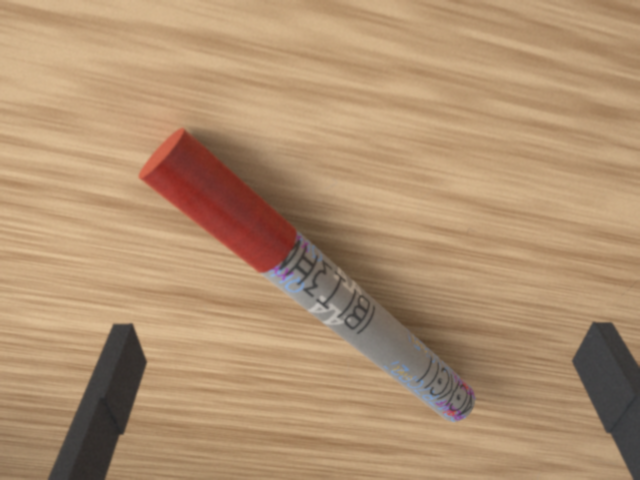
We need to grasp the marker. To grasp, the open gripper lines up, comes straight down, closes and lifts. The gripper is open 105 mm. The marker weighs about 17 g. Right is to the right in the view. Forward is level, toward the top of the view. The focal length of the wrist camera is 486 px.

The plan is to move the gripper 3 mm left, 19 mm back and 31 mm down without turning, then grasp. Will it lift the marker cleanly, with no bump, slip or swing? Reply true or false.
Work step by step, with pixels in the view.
Open fingertips: (174, 301) and (509, 300)
Their height above the table: 6 mm
Way in: clear.
The fingers overlap it by 10 mm from their tips.
Width at the pads: 32 mm
Once gripped, the pads press on it head-on.
Weight: about 17 g
Center of mass: (341, 304), 0 mm horizontally from the middle of where it's gripped
The pads can hold that.
Answer: true
